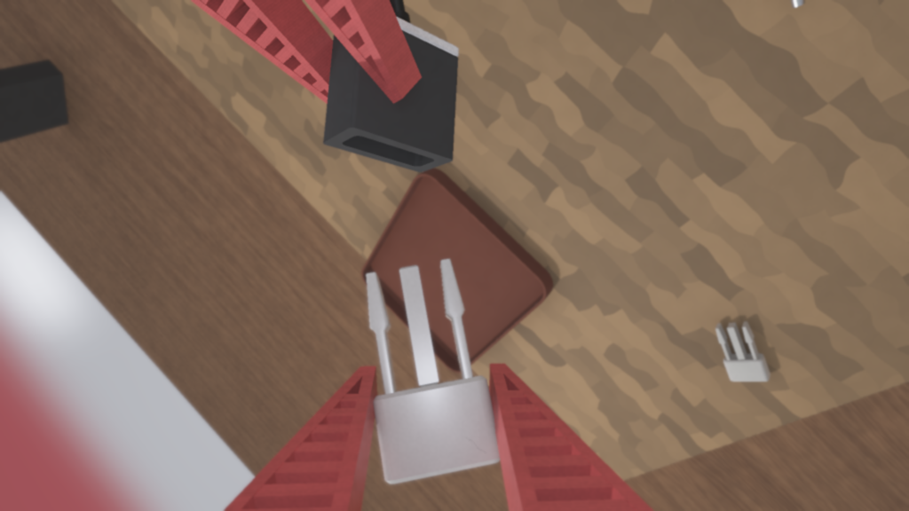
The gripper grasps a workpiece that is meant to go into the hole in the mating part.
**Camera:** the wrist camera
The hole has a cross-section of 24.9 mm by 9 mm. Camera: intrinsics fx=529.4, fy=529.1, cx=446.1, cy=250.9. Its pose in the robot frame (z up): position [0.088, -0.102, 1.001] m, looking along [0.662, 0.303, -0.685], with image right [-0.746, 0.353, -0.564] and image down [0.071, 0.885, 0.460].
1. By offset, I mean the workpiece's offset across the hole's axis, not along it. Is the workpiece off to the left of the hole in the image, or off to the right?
It's off to the right.
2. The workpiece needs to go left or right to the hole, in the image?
Left
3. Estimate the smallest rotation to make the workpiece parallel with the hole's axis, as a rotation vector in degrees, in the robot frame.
[7, 8, -10]
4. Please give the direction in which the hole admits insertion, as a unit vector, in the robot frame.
[0.00, -0.80, -0.60]
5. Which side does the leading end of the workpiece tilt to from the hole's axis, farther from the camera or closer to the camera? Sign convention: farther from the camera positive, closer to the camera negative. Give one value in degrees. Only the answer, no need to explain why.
5
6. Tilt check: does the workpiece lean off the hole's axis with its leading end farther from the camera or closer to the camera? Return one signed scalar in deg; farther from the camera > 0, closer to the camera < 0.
5
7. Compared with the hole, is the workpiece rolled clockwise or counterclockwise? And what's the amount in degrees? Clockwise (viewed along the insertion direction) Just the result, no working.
counterclockwise, 38 degrees
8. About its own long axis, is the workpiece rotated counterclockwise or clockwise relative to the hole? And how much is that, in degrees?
counterclockwise, 38 degrees
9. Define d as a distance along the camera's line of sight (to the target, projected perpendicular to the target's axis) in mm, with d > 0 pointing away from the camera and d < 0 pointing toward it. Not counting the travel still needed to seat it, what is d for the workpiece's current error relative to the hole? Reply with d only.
-1.4
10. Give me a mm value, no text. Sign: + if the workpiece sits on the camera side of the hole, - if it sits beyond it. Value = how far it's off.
1.4
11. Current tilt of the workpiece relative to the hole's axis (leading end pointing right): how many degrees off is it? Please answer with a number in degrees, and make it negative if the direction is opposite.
-13
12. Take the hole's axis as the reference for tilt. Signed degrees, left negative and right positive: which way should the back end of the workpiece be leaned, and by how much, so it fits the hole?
-13°
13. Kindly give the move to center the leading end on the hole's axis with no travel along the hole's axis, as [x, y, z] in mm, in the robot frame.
[5.9, -2.6, 3.4]
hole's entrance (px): (389, 152)
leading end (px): (409, 269)
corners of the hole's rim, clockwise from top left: (339, 143), (356, 134), (437, 160), (417, 167)
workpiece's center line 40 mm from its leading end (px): (437, 431)
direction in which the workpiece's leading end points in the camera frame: [-0.19, -0.96, 0.22]
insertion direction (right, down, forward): [0.05, -0.98, 0.17]
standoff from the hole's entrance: 31.1 mm
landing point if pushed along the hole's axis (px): (416, 152)
